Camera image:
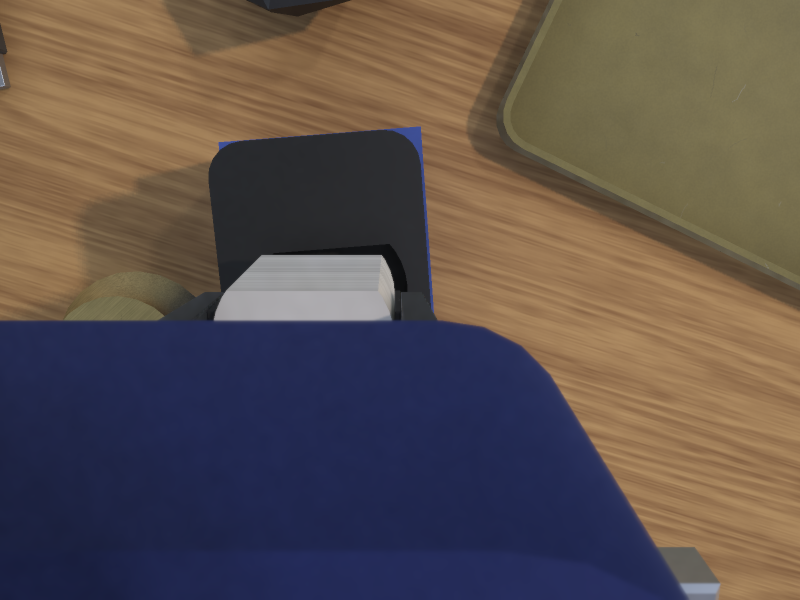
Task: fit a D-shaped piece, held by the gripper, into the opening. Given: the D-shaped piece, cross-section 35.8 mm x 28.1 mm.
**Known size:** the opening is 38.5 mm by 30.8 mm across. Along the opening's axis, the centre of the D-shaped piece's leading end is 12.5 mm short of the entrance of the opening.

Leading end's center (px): (322, 295)
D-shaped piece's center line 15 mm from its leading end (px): (316, 310)
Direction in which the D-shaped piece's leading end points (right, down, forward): [0.00, -0.24, 0.97]
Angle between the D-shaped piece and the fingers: 0 degrees
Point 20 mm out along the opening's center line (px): (330, 303)
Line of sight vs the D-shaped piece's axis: 15 degrees
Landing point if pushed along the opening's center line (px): (326, 288)
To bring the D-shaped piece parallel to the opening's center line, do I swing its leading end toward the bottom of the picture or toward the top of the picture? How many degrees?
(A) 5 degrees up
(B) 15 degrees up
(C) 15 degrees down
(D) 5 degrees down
D
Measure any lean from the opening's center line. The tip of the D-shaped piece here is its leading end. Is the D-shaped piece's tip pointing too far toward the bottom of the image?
No
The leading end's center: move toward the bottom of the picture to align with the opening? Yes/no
Yes
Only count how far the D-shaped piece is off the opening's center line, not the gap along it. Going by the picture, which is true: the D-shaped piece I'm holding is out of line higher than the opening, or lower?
higher
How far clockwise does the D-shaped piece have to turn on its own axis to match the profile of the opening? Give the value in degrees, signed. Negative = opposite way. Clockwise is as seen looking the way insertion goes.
-4
